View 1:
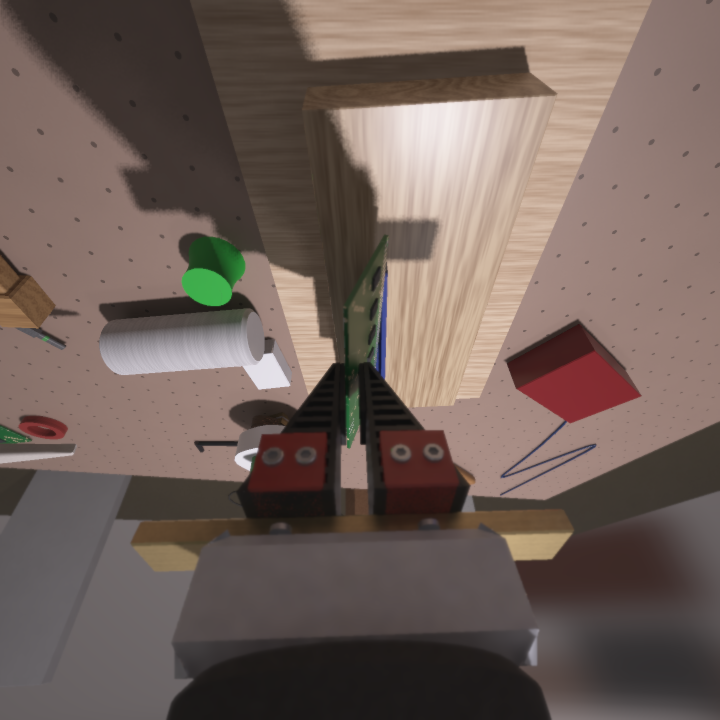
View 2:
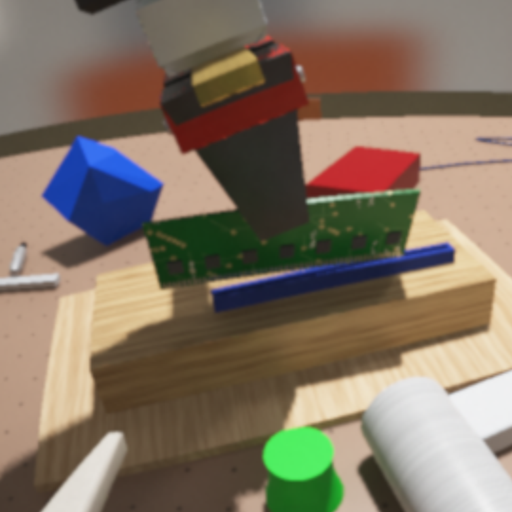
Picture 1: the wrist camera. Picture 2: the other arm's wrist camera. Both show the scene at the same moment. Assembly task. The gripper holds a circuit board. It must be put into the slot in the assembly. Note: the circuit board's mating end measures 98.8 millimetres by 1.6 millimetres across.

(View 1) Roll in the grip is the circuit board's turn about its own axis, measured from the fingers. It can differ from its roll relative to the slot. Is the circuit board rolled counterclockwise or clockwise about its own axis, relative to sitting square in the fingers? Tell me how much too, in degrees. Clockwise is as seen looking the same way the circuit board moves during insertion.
Clockwise, 1 degree
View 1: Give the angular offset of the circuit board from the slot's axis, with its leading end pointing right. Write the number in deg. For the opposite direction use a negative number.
+22
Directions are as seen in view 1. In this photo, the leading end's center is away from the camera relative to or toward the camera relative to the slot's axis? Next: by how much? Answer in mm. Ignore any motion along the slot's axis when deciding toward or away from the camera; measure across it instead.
Toward, 22.1 mm
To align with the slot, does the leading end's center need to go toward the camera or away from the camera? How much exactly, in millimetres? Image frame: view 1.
Away, 22.1 mm
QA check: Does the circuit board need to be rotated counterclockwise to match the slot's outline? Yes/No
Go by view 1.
Yes
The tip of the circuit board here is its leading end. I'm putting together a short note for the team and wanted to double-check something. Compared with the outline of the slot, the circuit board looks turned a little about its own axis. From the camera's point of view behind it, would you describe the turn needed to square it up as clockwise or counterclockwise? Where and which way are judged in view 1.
Counterclockwise
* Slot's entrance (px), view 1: [378, 357]
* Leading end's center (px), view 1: [377, 333]
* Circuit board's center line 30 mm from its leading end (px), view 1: [353, 385]
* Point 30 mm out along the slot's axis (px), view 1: [382, 408]
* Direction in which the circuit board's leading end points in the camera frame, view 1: [0.35, -0.76, 0.55]
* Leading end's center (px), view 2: [284, 270]
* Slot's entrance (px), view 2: [337, 267]
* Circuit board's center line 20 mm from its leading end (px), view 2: [285, 236]
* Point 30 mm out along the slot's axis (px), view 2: [334, 199]
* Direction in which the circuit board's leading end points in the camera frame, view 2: [-0.09, 0.55, 0.83]
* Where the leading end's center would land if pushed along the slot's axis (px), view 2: [285, 278]
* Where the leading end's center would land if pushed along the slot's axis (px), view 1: [377, 327]
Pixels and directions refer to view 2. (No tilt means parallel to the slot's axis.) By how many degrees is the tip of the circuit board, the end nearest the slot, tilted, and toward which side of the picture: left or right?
5° to the left
